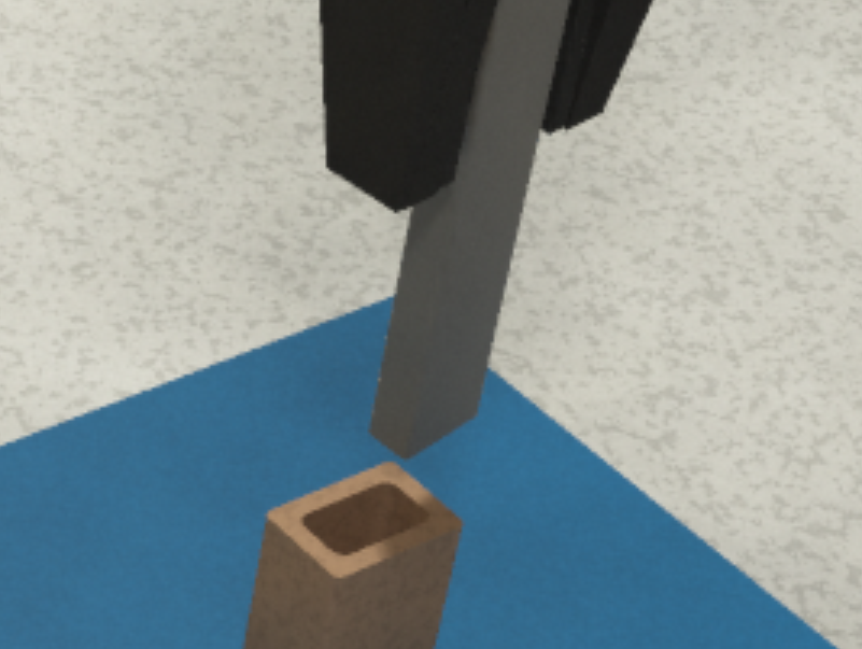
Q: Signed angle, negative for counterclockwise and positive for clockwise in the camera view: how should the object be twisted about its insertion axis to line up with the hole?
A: 7°

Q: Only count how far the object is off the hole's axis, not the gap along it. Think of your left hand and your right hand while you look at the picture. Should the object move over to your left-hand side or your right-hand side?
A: It should move over to the left-hand side.

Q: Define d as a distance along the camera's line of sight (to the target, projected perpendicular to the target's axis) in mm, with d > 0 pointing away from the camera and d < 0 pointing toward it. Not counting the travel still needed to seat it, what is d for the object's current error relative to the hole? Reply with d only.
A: 5.4

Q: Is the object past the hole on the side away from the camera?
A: Yes

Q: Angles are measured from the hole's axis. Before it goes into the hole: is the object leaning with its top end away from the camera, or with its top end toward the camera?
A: toward

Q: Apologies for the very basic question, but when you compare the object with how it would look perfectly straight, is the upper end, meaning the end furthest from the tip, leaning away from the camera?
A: No
